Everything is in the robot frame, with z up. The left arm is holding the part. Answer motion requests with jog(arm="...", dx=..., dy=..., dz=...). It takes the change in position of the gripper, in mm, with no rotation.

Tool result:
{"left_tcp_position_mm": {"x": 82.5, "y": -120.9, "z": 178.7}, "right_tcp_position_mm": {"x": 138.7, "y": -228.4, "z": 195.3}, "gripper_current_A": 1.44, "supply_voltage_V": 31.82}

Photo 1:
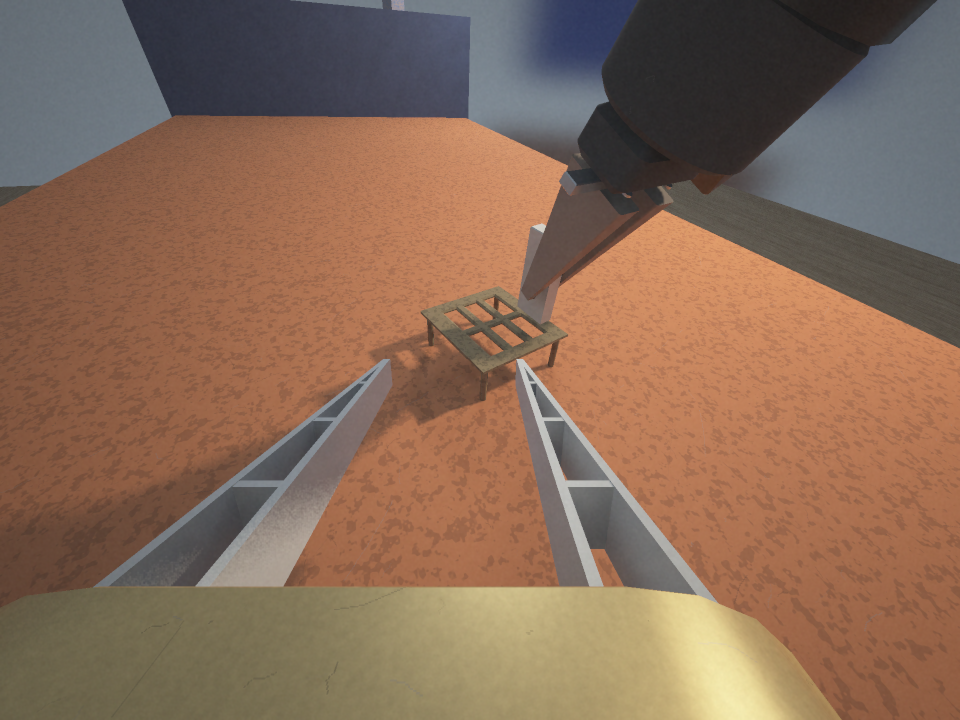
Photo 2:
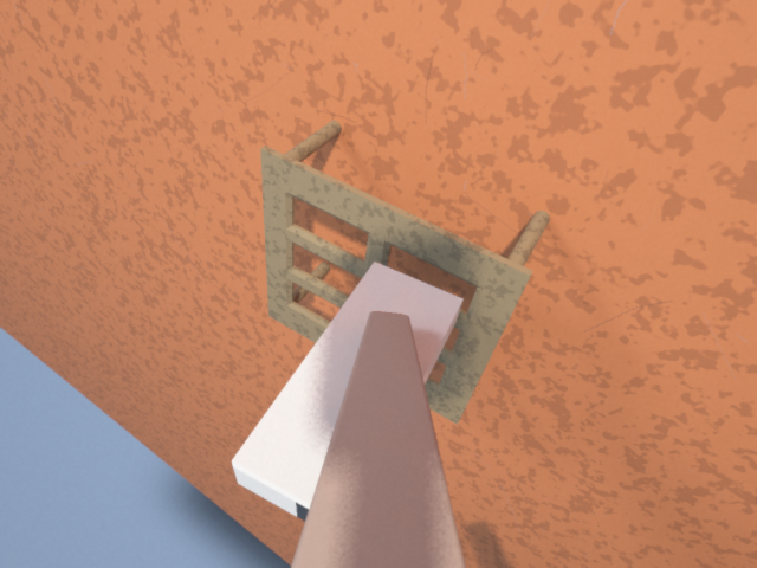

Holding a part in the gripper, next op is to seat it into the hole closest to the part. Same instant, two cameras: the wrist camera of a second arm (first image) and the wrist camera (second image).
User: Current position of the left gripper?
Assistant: {"x": 82.5, "y": -120.9, "z": 178.7}

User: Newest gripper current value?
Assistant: 1.44 A
